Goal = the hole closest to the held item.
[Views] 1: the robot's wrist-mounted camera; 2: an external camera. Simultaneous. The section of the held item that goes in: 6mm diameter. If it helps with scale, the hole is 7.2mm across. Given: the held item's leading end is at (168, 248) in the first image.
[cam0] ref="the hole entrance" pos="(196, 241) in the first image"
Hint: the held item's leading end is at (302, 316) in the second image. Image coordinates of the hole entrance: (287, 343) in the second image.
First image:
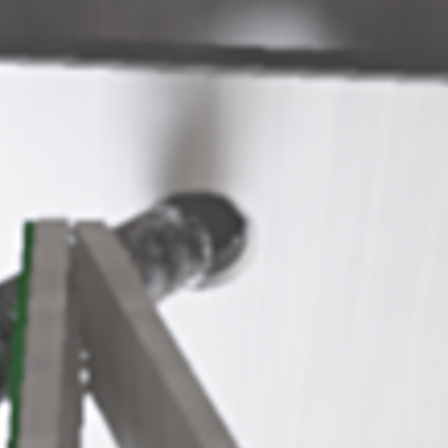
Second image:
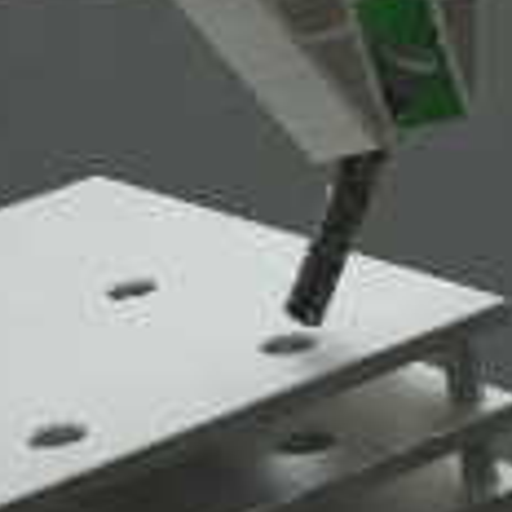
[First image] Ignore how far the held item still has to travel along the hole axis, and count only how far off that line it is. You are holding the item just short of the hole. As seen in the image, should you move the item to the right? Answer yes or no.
Yes
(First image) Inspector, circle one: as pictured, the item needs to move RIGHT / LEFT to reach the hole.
Right
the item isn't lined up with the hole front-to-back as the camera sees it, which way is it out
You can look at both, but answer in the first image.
forward, toward the camera
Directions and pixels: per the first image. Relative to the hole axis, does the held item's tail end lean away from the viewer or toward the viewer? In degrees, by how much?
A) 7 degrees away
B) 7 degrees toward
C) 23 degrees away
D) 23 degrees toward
D
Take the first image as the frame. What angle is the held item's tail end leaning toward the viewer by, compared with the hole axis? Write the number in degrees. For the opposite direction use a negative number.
23
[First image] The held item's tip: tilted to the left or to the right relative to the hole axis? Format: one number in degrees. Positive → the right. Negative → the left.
19
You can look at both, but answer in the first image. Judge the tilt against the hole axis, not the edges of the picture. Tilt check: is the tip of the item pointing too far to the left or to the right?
right
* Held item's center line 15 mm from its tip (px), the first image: (81, 296)
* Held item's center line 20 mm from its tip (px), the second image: (353, 186)
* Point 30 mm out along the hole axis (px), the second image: (250, 128)
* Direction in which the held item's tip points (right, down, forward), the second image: [-0.32, 0.93, 0.20]
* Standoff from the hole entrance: 3.5 mm
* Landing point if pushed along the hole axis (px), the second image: (306, 341)
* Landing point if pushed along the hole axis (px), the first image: (169, 218)
